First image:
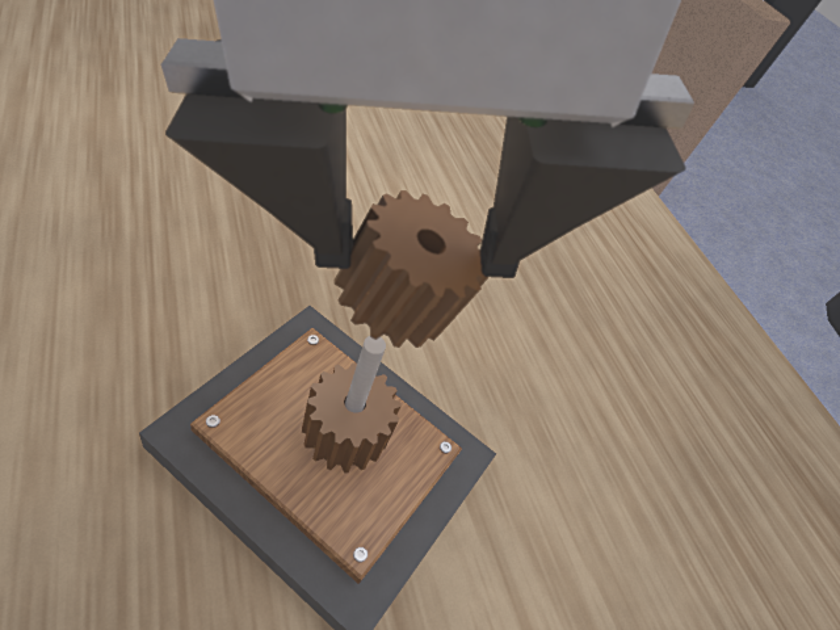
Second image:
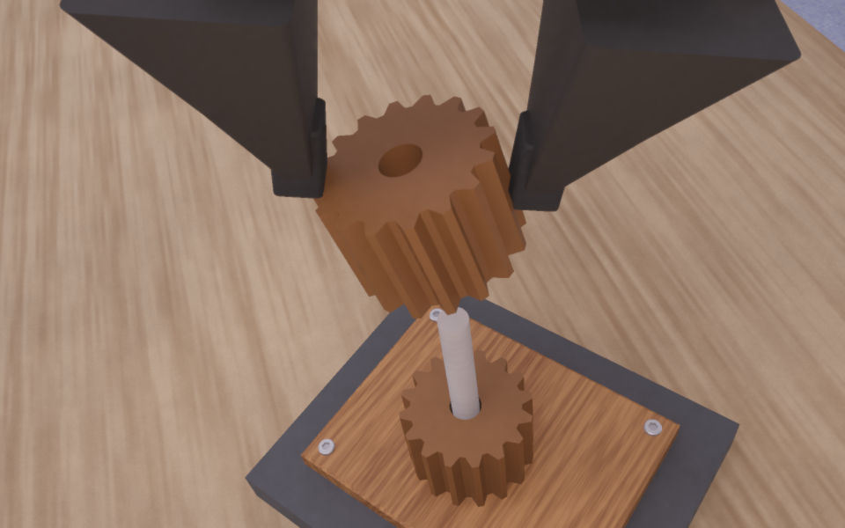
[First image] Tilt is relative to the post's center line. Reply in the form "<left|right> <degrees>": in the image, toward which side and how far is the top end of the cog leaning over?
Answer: right 12
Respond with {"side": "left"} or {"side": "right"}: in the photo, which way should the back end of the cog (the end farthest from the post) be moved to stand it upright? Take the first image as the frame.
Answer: {"side": "left"}
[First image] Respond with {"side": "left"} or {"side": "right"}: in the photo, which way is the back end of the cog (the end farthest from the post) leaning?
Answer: {"side": "right"}
